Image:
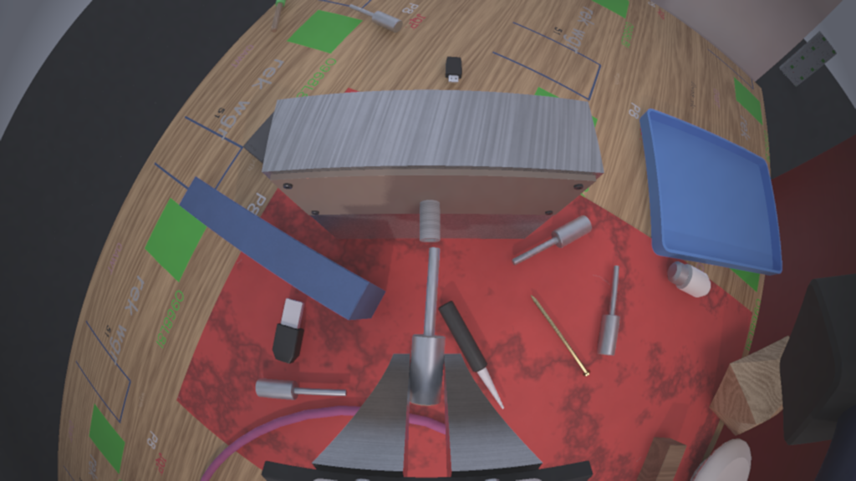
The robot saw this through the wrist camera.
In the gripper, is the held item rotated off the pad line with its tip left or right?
Right
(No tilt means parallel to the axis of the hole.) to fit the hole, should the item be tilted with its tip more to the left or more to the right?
left
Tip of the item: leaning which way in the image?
Right
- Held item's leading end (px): (434, 248)
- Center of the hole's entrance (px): (429, 240)
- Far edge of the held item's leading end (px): (434, 249)
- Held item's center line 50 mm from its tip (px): (426, 369)
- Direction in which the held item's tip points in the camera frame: [0.07, -0.97, 0.21]
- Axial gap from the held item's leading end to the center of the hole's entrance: 4.1 mm
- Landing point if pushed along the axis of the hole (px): (434, 238)
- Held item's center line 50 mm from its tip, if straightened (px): (434, 369)
